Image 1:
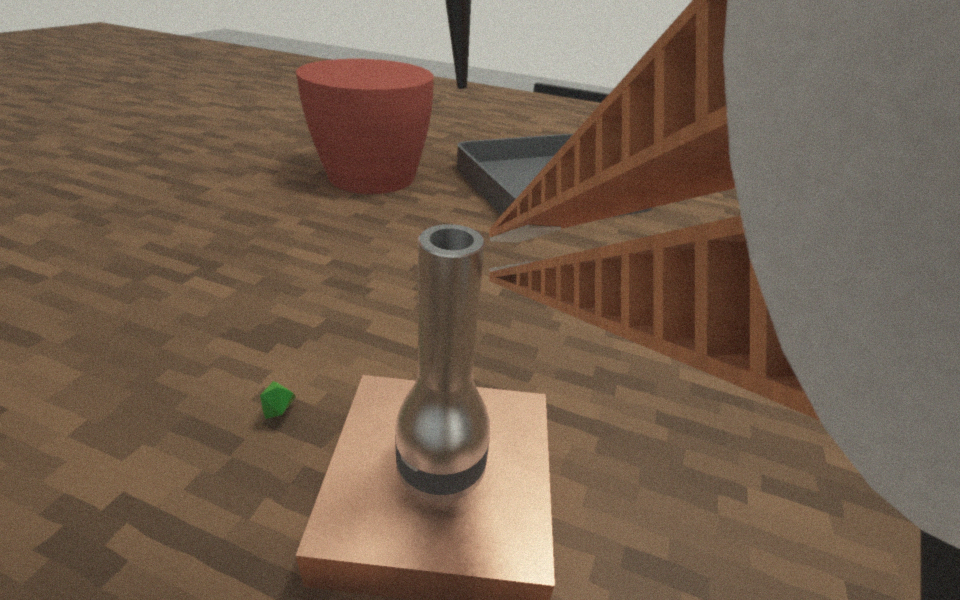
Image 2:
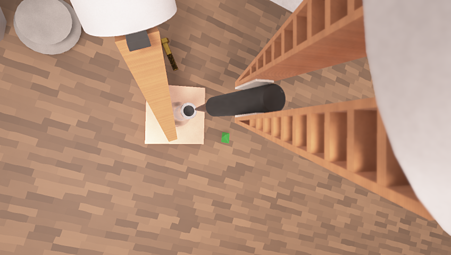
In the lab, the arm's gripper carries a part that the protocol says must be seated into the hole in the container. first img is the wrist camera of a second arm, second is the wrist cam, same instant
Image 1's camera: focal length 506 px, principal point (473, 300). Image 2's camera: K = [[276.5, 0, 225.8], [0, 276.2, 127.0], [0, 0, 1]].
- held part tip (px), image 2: (195, 109)
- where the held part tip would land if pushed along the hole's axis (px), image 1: (454, 237)

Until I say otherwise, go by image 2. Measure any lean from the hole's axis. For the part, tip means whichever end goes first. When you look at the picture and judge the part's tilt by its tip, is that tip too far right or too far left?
The tip is too far left.

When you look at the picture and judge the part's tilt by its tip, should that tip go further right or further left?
The tip should go further right.
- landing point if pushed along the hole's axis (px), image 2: (188, 111)

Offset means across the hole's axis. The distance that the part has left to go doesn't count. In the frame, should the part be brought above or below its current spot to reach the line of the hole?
Above
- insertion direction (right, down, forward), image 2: [-0.32, 0.00, 0.95]
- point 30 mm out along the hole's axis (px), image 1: (457, 119)
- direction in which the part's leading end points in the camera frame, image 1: [0.04, 0.83, 0.56]
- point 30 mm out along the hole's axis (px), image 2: (194, 108)
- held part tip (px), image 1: (462, 87)
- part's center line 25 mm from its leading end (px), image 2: (205, 108)

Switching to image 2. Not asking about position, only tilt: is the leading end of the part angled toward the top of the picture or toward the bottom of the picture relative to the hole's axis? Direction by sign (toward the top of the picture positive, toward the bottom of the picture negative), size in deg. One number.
1
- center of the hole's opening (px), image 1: (451, 239)
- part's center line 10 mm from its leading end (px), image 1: (459, 35)
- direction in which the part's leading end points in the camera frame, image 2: [-0.41, -0.02, 0.91]
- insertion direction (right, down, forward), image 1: [-0.07, 0.81, 0.58]

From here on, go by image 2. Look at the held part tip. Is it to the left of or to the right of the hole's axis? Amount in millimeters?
1 mm left
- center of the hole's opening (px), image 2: (188, 110)
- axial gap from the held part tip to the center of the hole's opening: 36 mm

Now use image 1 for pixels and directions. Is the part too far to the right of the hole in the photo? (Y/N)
Y
